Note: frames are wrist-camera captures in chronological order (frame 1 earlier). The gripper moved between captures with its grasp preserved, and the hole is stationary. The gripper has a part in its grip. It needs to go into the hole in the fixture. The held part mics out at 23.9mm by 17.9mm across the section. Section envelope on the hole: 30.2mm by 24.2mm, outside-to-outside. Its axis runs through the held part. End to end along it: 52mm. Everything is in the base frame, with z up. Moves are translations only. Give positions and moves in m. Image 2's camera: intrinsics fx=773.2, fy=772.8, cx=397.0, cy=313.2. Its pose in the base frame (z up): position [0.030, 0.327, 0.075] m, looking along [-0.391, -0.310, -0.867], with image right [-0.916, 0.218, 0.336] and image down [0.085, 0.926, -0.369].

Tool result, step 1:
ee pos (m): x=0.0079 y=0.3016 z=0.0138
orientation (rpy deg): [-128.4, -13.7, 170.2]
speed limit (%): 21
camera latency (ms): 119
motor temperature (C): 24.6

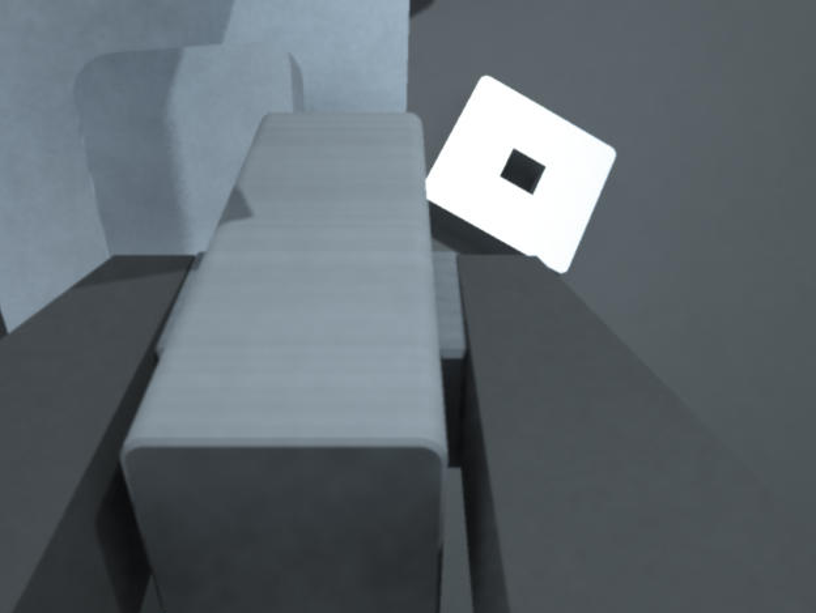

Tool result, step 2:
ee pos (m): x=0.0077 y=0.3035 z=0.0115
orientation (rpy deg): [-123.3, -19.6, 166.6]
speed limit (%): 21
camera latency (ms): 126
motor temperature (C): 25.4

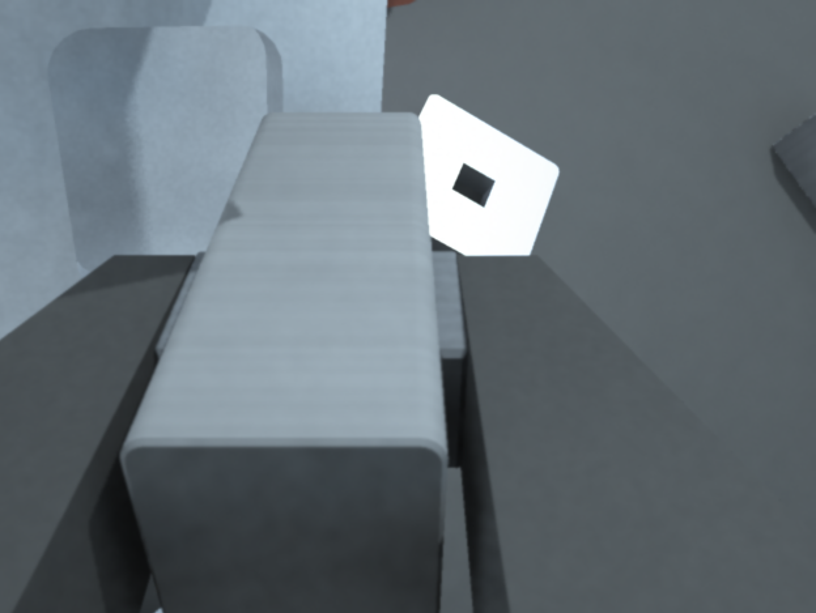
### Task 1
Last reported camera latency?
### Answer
126 ms

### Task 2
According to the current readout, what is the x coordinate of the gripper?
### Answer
0.0077 m
